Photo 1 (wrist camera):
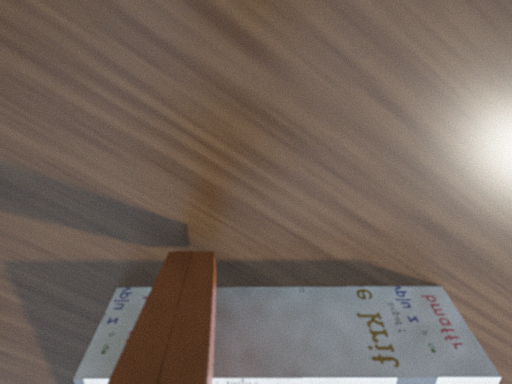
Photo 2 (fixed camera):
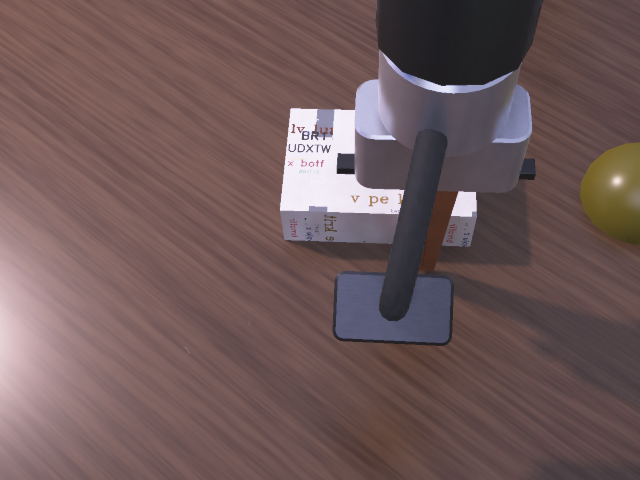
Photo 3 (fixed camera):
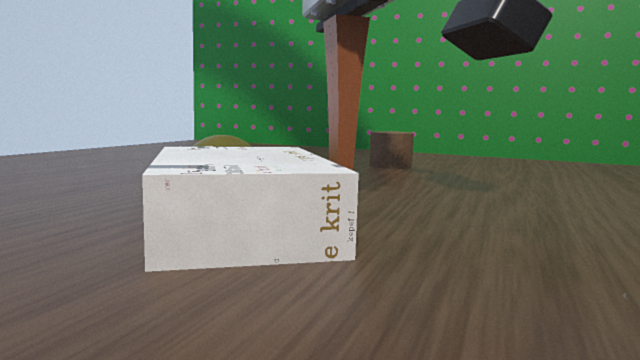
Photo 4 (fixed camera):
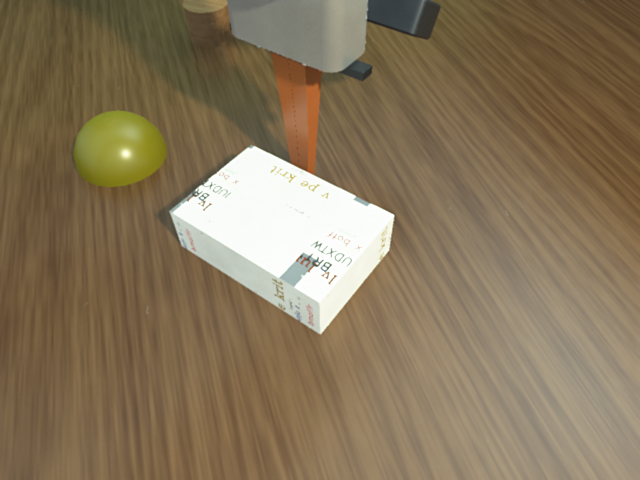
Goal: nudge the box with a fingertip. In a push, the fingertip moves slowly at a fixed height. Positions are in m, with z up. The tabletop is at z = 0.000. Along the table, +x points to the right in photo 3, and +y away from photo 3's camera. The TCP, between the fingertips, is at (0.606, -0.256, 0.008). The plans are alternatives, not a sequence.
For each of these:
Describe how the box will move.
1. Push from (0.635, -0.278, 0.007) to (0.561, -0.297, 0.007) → It slides along with almost no turn.
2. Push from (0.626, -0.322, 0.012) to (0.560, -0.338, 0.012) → It slides, and turns clockwise by about 30° (seen from above).
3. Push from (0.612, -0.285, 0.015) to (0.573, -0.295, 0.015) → It slides along with almost no turn.
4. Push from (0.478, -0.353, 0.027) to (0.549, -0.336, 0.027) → It slides, and turns counterclockwise by about 15° (seen from above).
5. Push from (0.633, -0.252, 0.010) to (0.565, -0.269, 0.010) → It slides, and turns counterclockwise by about 15° (seen from above).
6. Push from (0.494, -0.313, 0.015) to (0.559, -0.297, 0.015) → It slides along with almost no turn.
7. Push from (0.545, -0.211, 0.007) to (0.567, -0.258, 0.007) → It slides, and turns clockwise by about 10° (seen from above).
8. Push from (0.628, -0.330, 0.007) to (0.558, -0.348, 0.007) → It slides, and turns clockwise by about 35° (seen from above).
